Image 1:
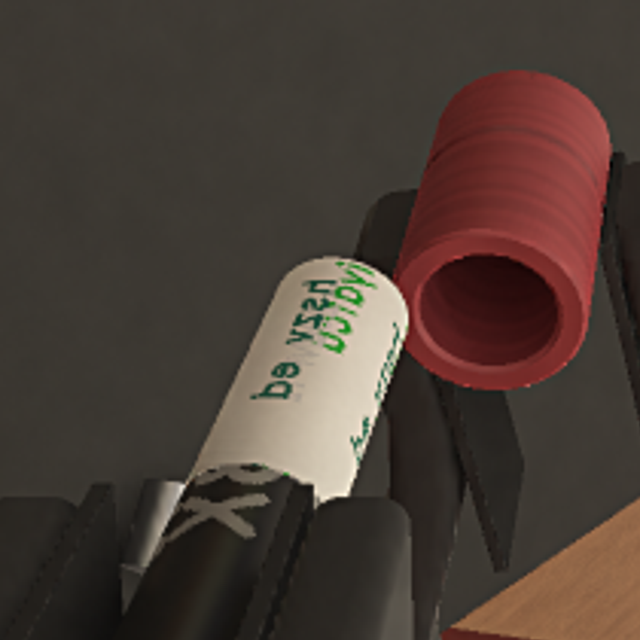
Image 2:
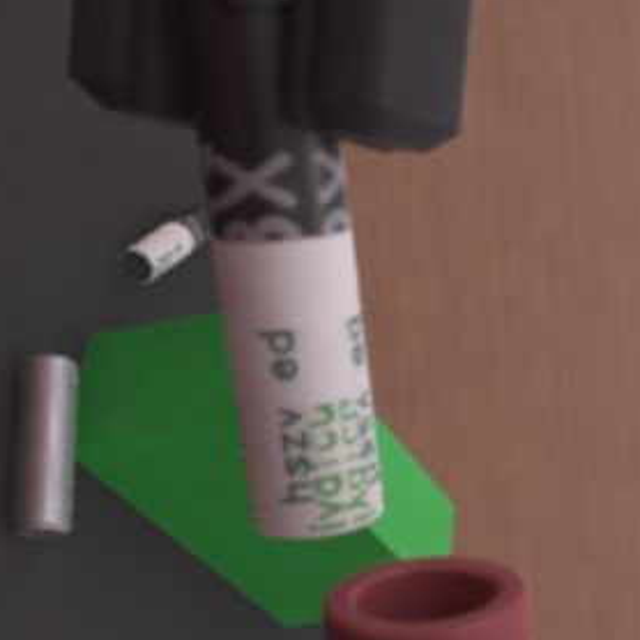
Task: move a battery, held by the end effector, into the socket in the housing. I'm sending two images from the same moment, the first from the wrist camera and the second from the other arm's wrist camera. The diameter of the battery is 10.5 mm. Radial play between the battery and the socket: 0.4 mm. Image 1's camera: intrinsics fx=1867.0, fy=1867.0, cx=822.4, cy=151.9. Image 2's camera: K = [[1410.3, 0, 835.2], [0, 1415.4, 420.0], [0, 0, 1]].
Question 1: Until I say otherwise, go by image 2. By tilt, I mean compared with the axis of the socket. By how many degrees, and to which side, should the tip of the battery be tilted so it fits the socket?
3° to the left
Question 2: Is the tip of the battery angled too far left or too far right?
Too far right
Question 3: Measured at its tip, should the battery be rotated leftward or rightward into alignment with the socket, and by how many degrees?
Leftward, 3°
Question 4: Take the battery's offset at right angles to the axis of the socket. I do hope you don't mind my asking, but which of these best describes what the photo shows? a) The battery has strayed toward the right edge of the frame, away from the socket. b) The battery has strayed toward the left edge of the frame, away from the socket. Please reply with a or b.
b
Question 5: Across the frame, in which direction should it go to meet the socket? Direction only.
right
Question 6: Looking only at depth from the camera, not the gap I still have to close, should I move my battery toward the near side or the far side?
Toward the near side.
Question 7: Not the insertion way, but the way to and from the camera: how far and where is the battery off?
8 mm too far from the camera
